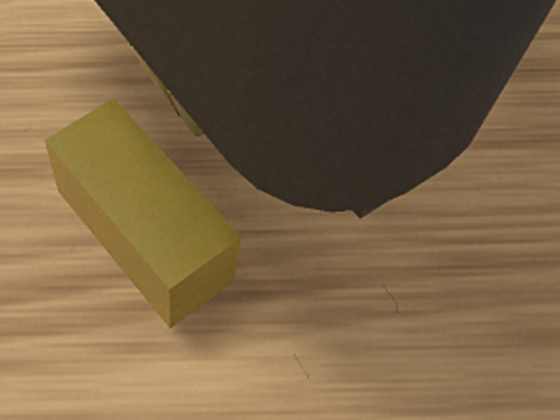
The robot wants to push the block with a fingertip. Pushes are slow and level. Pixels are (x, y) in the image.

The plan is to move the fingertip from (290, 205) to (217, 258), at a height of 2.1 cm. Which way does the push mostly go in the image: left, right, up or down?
left

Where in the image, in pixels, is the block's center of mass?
(141, 212)

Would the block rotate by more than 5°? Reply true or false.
true
